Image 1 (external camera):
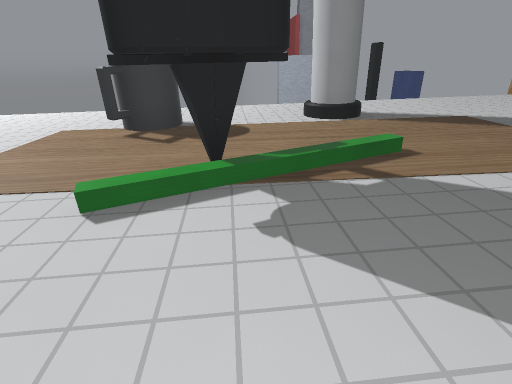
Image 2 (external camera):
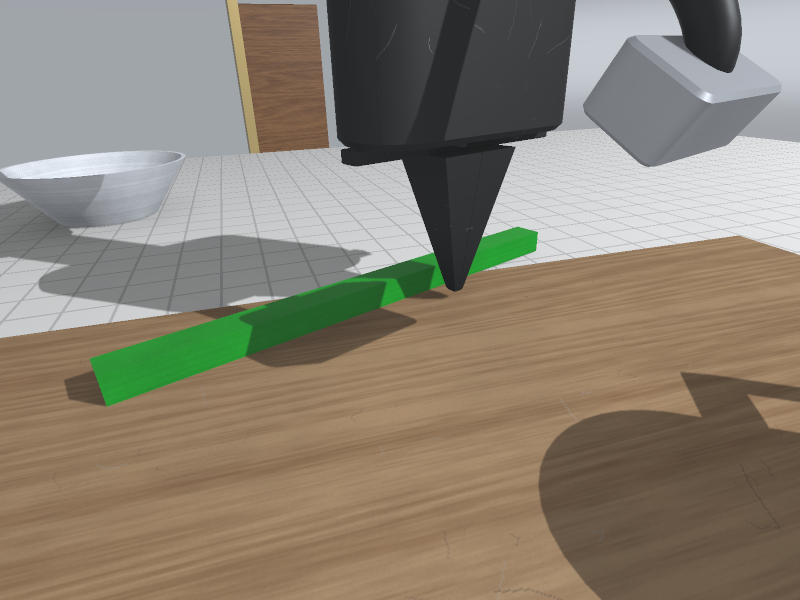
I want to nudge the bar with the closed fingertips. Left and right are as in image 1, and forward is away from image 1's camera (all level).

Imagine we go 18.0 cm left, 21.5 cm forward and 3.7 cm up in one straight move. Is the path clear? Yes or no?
No
